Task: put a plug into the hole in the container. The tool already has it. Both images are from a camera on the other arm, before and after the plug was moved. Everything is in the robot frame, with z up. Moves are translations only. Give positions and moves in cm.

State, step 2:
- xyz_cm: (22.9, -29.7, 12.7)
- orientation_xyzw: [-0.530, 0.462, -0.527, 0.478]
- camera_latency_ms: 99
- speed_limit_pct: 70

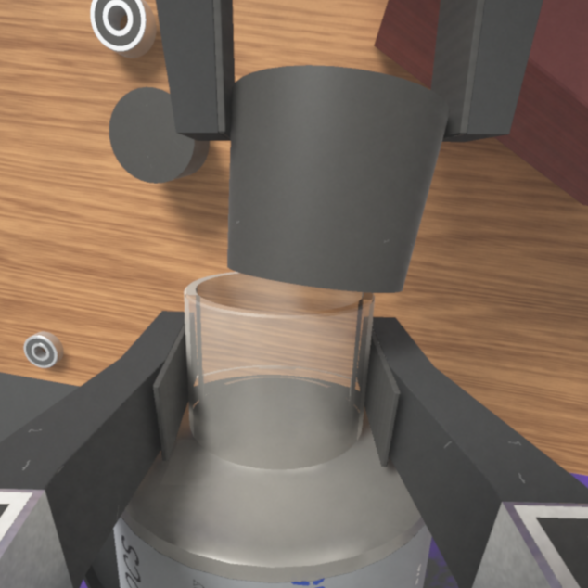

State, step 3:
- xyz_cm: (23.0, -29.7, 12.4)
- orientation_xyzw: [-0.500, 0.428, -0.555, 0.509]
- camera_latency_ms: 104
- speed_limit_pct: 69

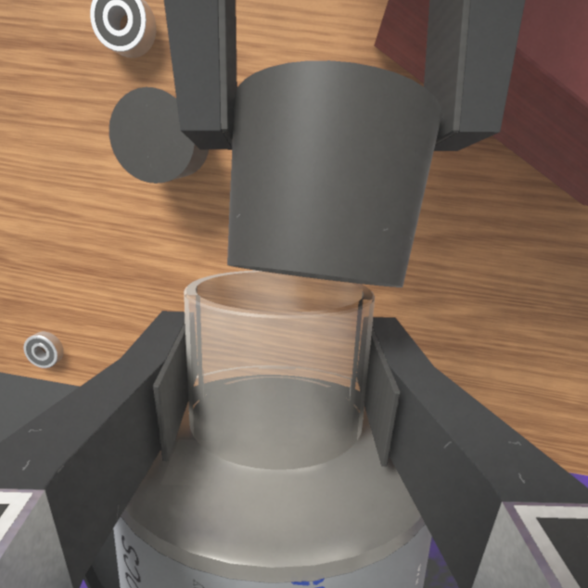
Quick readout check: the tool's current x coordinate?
23.0 cm

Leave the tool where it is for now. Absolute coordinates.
(23.0, -29.7, 12.4)

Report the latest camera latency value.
104 ms
